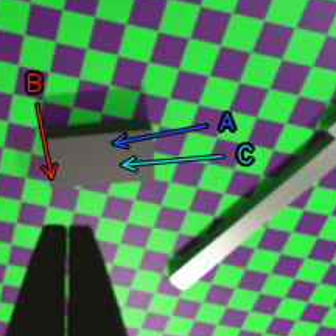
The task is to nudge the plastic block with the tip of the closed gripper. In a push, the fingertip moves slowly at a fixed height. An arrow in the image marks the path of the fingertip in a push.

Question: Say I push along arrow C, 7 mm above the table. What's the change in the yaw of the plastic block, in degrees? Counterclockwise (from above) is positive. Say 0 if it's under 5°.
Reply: -13
